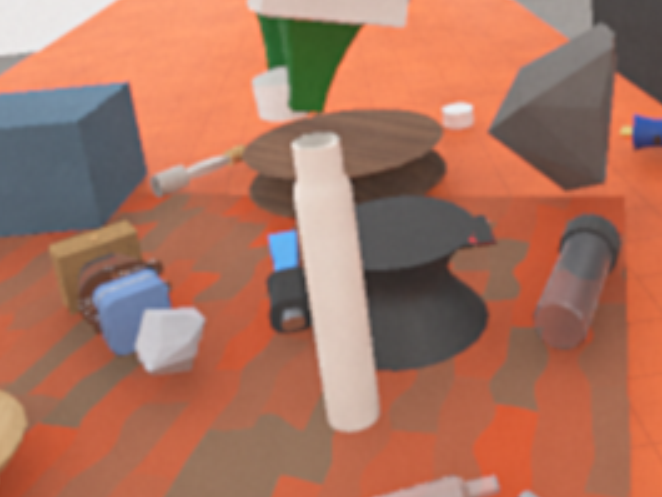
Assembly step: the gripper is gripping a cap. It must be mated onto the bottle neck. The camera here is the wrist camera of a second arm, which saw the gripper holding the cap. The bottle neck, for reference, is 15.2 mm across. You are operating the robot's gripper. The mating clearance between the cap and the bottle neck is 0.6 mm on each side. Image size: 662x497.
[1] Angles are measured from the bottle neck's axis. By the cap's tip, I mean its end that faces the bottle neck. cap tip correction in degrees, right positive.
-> -4

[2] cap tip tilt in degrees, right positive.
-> 4

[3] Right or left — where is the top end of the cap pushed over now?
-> It is pushed over to the left.

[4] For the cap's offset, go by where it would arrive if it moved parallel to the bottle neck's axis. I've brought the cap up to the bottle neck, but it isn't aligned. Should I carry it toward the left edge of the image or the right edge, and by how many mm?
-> The right edge, 6 mm

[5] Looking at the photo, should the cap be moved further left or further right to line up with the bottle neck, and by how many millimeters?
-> Further right, 6 mm

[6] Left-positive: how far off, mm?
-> 6 mm
